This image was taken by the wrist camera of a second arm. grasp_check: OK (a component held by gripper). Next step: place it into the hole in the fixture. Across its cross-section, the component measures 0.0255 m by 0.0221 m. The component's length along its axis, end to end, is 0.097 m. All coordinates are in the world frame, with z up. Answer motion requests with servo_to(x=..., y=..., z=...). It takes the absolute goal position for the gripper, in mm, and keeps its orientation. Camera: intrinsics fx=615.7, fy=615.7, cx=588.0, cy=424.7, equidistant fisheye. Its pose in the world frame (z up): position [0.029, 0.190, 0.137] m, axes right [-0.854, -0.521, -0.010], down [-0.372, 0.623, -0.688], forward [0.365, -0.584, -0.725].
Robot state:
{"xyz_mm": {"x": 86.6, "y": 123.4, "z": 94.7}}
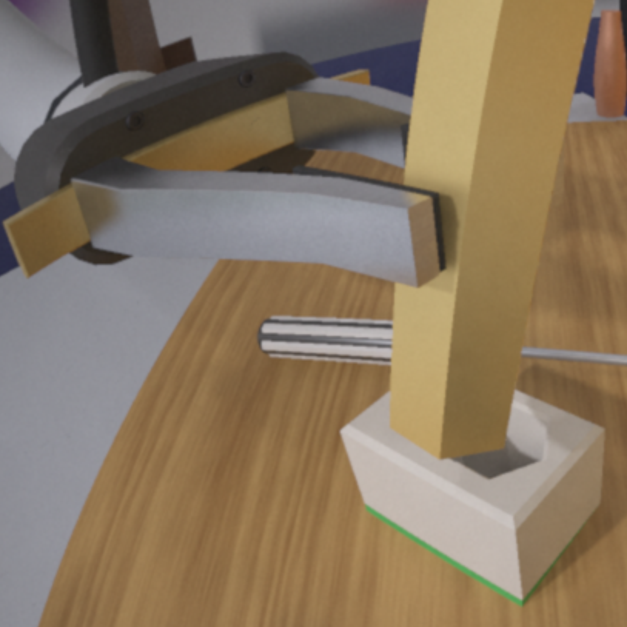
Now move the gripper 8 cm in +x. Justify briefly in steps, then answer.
Now at {"x": 86.6, "y": 123.4, "z": 94.7}
Move by {"x": 80.0, "y": 0.0, "z": 0.0}
x: 86.6 + 80.0 = 166.6
y: 123.4 + 0.0 = 123.4
z: 94.7 + 0.0 = 94.7
Answer: servo_to(x=166.6, y=123.4, z=94.7)
